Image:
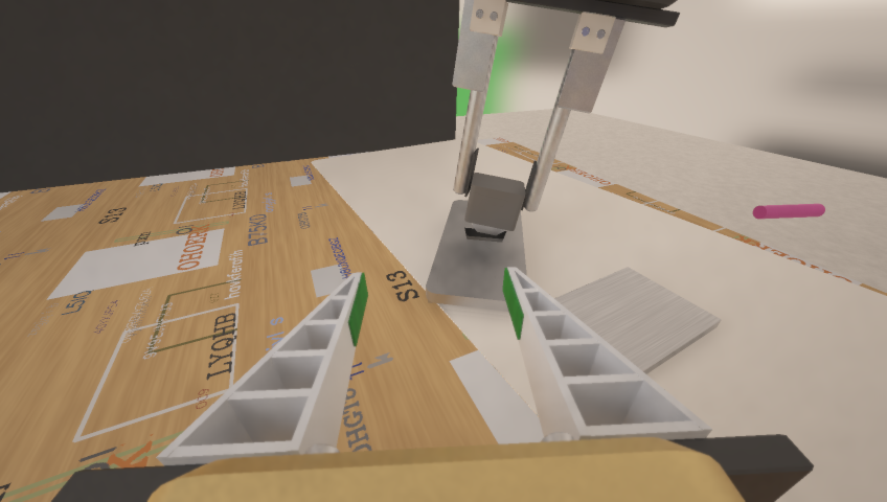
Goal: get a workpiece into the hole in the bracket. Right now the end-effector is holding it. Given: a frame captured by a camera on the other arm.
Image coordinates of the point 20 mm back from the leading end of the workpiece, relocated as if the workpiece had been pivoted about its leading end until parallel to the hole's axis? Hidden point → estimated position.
[488, 207]

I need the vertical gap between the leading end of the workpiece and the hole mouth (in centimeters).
0.38

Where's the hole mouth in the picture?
[484, 234]

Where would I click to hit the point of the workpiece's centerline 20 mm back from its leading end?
[492, 208]

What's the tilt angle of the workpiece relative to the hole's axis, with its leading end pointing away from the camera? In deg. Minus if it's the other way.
0

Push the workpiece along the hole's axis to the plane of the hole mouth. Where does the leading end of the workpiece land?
[486, 234]

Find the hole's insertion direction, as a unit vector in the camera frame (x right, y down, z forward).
[-0.01, 0.84, 0.54]

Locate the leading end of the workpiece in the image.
[486, 230]
